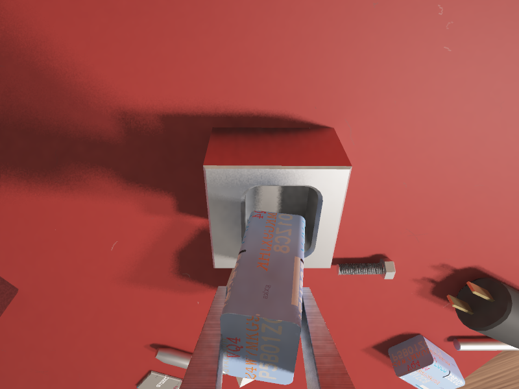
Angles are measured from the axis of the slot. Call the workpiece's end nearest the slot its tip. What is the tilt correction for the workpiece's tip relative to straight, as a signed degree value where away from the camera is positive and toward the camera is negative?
-5.2°
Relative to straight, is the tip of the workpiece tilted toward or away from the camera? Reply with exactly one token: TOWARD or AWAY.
AWAY
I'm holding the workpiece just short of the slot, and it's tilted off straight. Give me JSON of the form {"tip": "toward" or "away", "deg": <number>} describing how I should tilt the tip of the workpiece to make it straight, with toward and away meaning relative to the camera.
{"tip": "toward", "deg": 5.2}
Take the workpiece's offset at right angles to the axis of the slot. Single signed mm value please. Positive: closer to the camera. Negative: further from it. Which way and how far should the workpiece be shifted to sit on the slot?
5.9
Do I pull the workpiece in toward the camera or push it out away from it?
Pull it in toward the camera, 5.9 mm.
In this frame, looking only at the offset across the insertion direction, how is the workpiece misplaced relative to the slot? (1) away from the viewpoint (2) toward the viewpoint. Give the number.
1
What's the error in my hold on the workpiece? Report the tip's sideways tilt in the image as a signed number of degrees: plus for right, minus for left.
8.6°
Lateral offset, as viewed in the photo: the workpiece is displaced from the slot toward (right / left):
Left
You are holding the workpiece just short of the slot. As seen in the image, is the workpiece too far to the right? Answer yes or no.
No
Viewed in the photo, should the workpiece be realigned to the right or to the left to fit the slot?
Right
